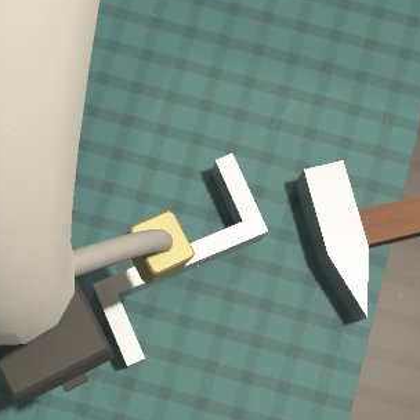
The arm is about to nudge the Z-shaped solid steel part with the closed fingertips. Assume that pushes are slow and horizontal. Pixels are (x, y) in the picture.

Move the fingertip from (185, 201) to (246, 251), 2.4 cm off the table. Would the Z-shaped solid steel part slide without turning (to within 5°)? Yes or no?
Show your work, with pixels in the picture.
In the picture, it goes mostly right.
The center of mass is at (179, 261).
The push's line passes above the center of mass.
Pushing right, above the center of mass, turns it clockwise.
Answer: No
